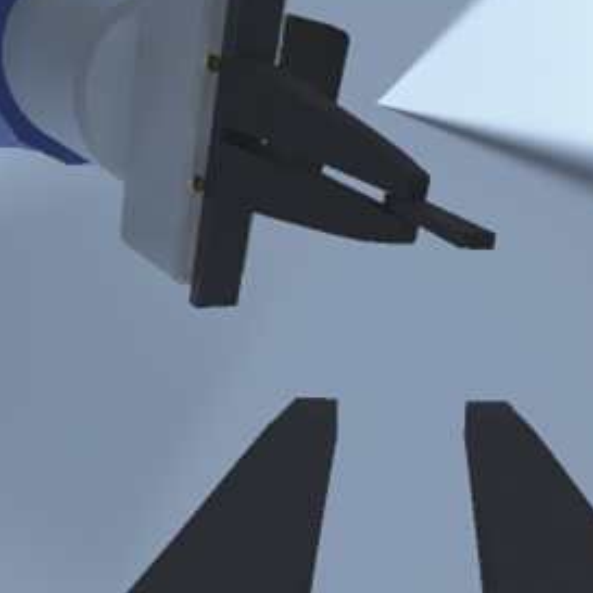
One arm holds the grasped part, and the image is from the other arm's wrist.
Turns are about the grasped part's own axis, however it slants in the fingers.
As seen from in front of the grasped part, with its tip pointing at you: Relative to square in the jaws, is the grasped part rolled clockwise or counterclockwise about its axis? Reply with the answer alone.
counterclockwise
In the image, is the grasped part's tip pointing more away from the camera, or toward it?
toward
